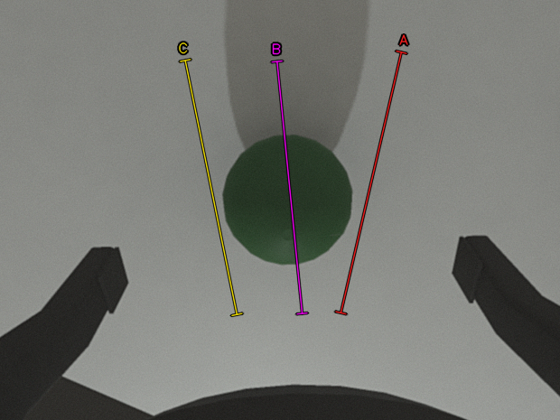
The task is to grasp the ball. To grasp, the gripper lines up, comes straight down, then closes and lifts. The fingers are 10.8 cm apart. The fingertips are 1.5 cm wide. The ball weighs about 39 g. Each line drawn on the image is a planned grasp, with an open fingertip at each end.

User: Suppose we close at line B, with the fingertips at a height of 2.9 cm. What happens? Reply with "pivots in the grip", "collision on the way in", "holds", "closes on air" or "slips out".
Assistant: holds
